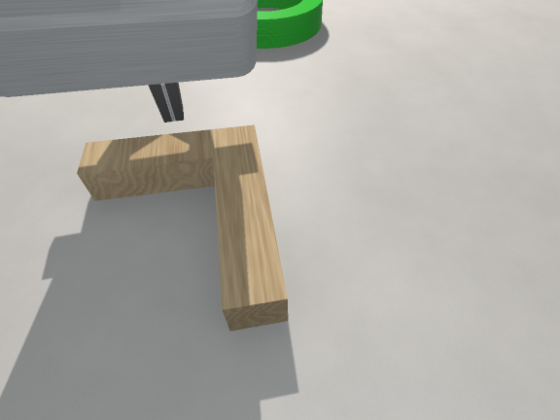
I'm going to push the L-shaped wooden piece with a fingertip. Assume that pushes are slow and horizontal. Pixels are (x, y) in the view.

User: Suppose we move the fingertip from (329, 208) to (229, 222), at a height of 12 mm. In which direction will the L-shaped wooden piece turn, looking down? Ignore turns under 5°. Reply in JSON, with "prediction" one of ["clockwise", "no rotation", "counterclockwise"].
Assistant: {"prediction": "clockwise"}
